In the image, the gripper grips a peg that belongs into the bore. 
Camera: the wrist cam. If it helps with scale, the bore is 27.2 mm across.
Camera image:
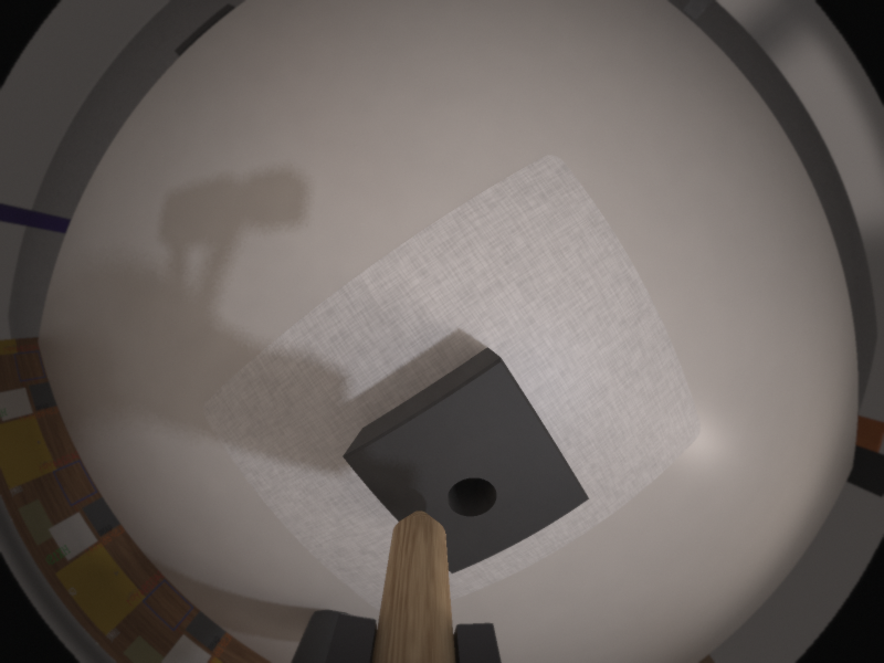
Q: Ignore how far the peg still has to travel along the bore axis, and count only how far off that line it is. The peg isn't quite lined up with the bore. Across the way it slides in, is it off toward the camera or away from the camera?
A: away
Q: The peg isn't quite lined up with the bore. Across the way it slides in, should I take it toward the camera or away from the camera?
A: toward
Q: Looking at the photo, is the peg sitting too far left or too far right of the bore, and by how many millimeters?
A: Too far left, 28.5 mm
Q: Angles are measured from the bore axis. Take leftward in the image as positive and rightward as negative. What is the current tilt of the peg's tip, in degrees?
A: 2°
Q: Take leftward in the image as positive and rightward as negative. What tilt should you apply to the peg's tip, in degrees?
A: -2°
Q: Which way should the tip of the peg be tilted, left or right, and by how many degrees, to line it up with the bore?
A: Right, 2 degrees
